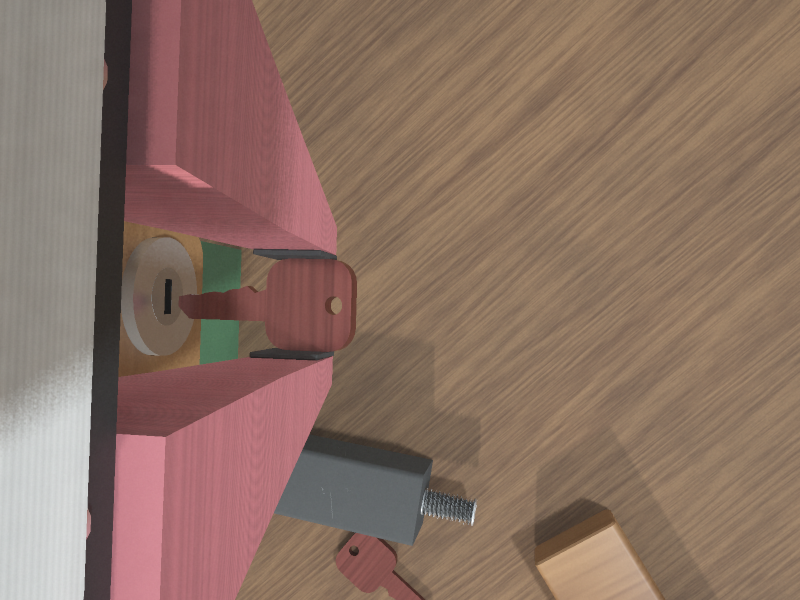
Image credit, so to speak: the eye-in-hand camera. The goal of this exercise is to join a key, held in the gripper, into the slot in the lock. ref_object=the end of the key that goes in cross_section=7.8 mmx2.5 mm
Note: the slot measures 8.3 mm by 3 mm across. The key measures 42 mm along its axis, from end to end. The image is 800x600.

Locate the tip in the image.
(181, 301)
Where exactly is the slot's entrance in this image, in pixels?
(167, 296)
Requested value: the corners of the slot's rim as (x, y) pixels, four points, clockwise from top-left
(165, 278), (171, 279), (170, 314), (163, 314)
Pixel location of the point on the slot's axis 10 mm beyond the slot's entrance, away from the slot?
(207, 297)
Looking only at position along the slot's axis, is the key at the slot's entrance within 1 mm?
No
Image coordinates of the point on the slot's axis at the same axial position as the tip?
(186, 297)
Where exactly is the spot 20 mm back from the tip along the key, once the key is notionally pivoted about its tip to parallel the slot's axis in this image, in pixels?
(262, 304)
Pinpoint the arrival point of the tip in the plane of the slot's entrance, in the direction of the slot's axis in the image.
(163, 300)
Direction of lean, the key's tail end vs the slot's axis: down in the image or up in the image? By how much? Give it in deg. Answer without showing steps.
0°
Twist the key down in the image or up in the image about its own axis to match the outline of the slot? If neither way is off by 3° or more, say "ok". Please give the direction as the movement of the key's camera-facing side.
ok
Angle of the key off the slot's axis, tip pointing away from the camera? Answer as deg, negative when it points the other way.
5
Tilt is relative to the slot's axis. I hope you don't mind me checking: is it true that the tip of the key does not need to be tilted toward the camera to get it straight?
No
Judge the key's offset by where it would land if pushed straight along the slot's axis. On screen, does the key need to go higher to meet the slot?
Yes
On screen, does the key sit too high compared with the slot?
No
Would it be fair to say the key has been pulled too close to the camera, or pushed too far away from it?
pulled
